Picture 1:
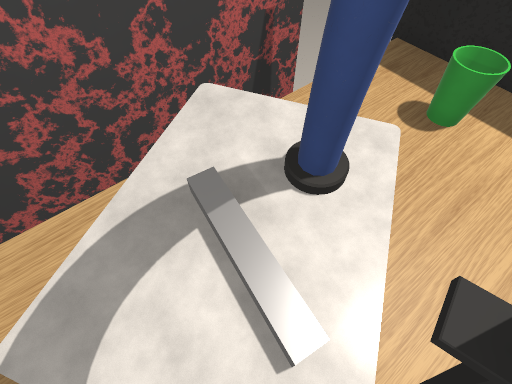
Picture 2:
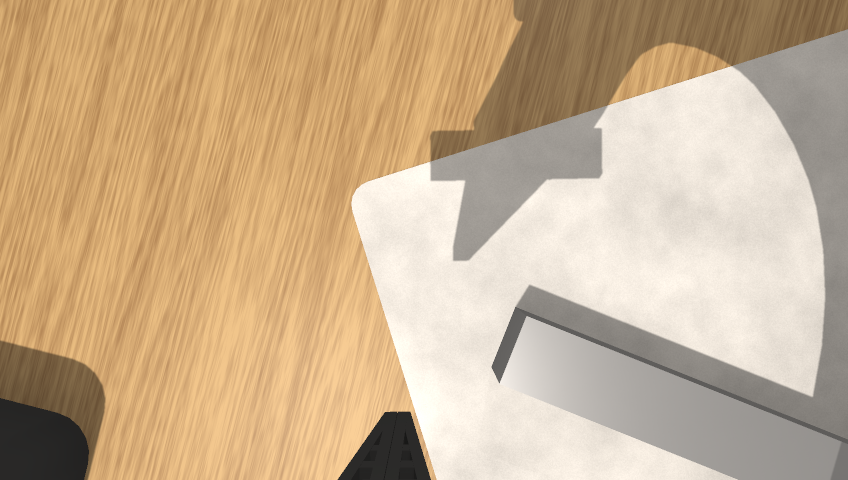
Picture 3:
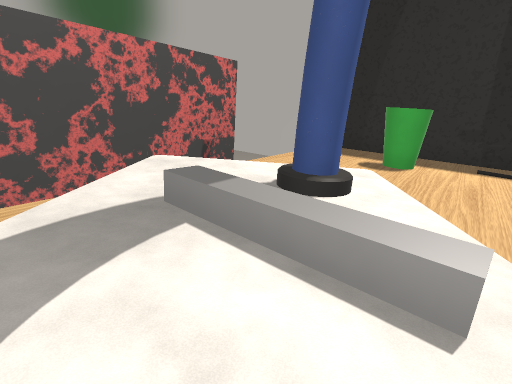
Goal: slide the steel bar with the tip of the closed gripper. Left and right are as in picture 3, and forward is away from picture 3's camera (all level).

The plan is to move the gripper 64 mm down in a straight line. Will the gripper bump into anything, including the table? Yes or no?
No
